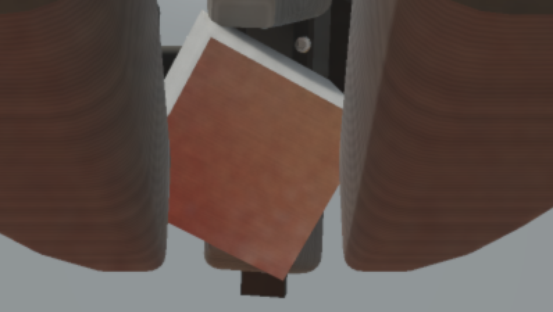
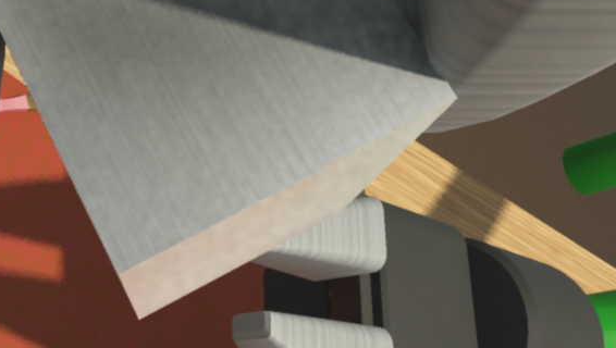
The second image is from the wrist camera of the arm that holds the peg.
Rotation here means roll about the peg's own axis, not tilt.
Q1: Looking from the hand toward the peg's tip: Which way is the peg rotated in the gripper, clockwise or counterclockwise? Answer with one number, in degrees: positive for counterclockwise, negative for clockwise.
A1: 28
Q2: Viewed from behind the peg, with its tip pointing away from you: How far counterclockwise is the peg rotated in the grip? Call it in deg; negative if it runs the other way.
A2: 28
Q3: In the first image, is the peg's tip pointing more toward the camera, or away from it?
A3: Toward
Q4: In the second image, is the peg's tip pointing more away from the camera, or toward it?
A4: Away
